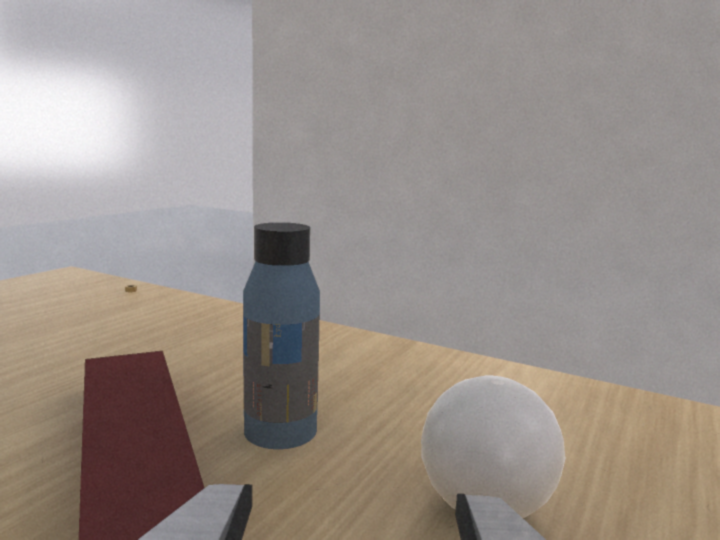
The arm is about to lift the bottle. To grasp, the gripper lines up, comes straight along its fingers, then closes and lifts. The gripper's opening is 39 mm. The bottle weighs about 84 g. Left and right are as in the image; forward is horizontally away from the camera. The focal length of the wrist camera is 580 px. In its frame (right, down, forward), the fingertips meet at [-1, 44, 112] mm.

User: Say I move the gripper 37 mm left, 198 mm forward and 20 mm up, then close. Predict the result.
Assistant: It's held firmly, and lifts cleanly.

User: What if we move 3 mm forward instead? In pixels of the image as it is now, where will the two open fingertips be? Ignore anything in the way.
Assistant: [256, 484] and [452, 492]

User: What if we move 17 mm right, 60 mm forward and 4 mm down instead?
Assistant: [347, 385] and [479, 391]

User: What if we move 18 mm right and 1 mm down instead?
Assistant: [344, 503] and [546, 512]

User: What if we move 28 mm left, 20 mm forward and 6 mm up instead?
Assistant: [142, 413] and [316, 420]

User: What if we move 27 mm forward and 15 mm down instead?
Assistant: [272, 482] and [433, 489]

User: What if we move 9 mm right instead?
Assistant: [298, 496] and [501, 505]

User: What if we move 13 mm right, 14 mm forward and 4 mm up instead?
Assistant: [323, 442] and [506, 450]
